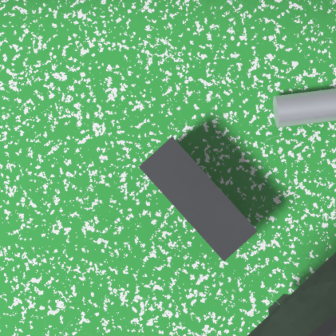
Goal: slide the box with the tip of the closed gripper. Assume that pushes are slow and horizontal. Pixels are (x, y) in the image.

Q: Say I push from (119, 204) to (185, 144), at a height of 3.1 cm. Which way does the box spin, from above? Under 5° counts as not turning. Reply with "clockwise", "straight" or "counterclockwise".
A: clockwise
